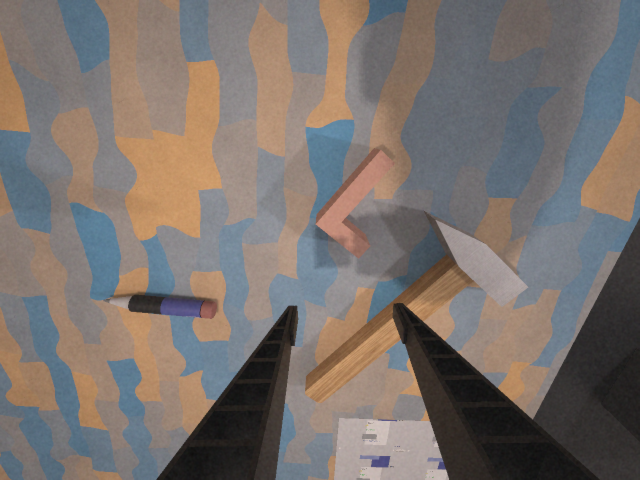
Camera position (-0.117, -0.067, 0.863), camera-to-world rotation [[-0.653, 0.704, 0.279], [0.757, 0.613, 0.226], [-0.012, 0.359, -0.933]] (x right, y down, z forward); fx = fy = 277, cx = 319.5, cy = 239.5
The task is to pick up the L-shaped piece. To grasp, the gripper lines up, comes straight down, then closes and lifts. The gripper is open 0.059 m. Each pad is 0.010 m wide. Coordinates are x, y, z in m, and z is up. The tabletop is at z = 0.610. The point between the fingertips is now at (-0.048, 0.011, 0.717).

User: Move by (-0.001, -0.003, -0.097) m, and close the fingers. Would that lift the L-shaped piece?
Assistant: No.
